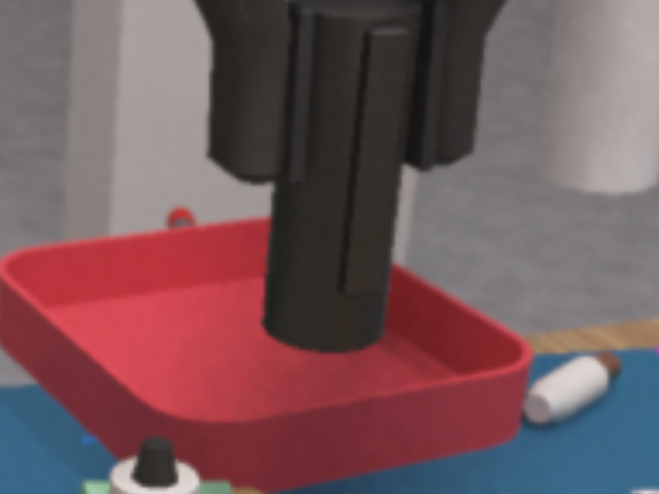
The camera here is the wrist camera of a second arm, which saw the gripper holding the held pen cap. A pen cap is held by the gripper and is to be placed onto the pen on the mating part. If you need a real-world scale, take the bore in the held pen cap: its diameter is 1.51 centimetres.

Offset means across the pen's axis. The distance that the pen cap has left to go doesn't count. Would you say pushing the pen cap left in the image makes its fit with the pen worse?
No
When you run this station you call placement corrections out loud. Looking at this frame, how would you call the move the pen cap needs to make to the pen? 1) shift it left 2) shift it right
1
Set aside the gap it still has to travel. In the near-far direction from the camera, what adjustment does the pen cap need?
Move it nearer the camera.
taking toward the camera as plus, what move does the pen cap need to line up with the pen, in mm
+8.7 mm
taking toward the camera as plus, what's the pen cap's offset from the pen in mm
-8.7 mm
